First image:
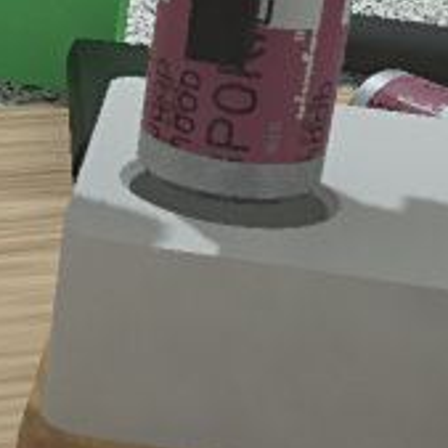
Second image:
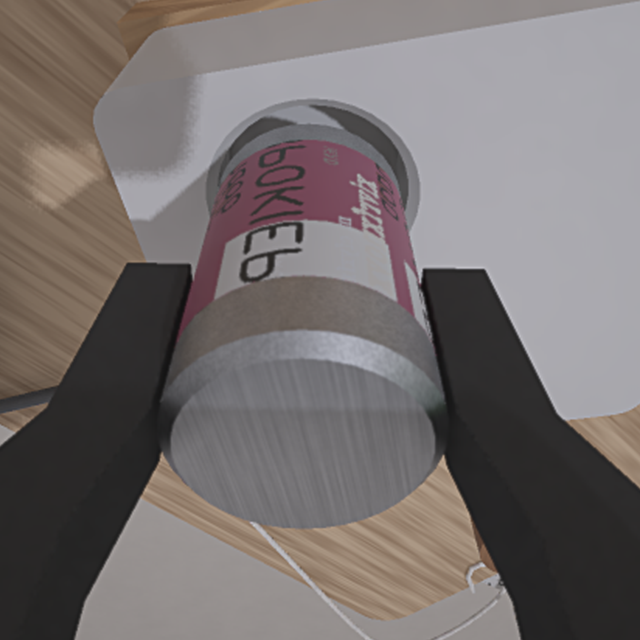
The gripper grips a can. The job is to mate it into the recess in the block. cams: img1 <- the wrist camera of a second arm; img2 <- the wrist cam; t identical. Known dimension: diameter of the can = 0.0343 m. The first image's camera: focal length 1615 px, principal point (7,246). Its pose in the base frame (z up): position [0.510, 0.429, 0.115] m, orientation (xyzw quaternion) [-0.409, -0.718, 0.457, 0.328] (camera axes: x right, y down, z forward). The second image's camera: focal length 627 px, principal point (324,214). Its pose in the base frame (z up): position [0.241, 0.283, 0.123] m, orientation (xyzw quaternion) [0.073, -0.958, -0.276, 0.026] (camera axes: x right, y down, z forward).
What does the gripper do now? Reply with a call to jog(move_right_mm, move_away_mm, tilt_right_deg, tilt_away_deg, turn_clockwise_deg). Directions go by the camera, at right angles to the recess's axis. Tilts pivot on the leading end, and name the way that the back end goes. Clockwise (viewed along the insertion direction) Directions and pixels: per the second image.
jog(0.8, 0.8, 0, 0, 0)
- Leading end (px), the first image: (226,175)
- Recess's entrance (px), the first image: (229,187)
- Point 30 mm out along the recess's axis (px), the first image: (254,31)
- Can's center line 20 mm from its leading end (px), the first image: (243,72)
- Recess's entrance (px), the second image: (313,199)
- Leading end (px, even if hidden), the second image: (309,202)
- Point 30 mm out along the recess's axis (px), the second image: (312,300)
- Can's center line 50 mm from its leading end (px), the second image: (304,415)
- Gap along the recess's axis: 2.5 mm
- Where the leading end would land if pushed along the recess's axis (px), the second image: (309,196)
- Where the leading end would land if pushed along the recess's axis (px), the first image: (224,188)
